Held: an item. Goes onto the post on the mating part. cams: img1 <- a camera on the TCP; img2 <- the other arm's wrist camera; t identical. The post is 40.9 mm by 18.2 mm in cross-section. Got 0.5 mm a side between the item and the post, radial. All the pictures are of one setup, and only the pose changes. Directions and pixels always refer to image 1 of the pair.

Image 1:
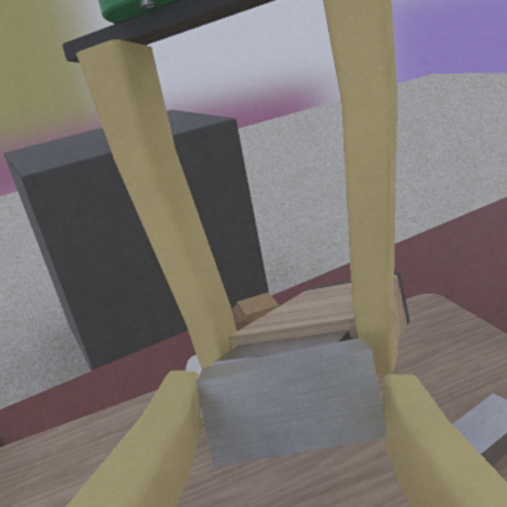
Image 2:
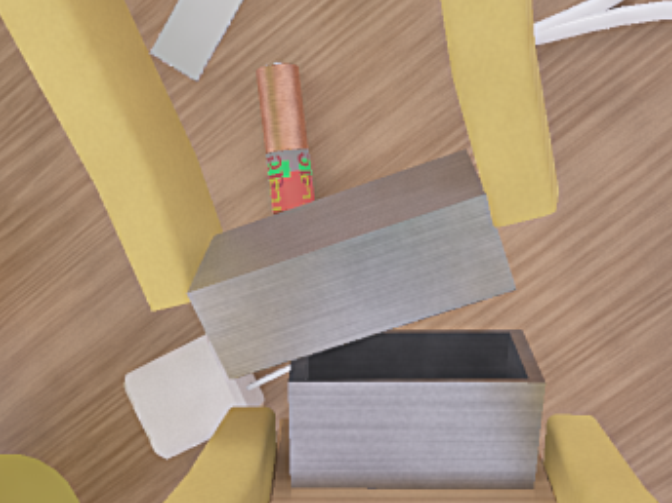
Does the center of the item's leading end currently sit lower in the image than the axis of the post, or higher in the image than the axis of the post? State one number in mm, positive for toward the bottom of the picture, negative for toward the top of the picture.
-1.6

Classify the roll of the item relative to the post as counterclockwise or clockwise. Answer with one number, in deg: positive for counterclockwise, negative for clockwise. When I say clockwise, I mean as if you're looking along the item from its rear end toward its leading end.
-1

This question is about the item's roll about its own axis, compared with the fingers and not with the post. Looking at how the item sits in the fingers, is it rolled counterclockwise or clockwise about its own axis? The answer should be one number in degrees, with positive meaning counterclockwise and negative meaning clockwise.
+12

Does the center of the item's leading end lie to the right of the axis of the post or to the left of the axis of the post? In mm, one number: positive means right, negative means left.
+7.4

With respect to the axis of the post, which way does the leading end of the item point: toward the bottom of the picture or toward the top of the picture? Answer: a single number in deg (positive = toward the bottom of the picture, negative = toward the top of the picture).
+5
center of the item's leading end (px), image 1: (289, 391)
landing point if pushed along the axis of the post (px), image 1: (299, 381)

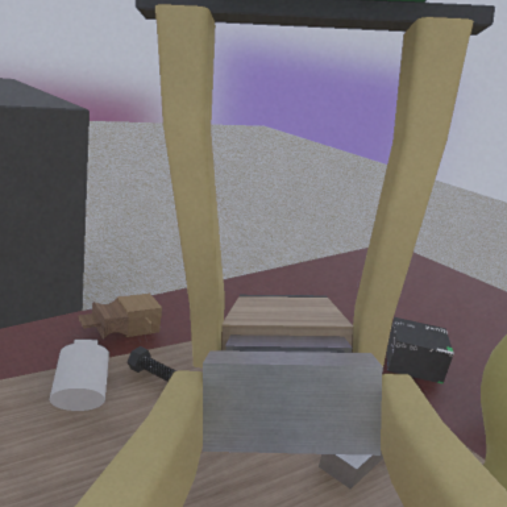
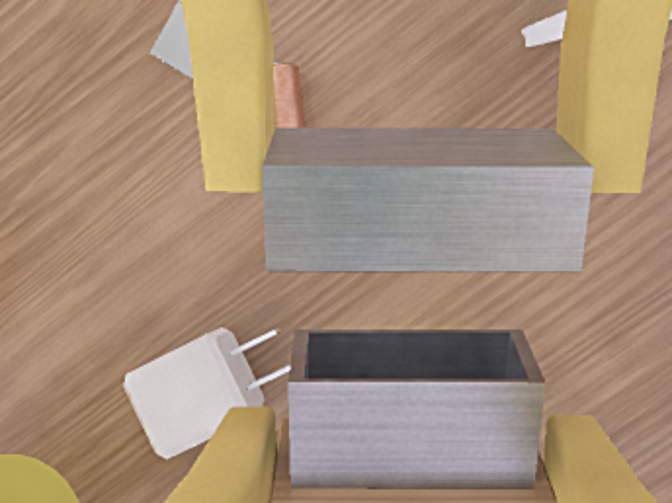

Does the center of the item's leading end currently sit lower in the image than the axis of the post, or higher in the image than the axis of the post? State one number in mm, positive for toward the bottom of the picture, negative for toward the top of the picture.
0.0

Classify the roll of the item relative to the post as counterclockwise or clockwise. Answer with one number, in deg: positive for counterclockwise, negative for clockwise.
0

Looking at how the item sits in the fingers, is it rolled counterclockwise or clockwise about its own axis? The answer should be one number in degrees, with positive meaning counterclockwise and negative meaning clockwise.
0

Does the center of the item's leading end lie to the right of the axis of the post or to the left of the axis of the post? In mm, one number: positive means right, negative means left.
0.0

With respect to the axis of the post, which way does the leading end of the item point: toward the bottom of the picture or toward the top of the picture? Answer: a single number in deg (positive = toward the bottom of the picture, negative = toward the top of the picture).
0
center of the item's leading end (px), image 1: (289, 391)
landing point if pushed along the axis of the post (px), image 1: (288, 374)
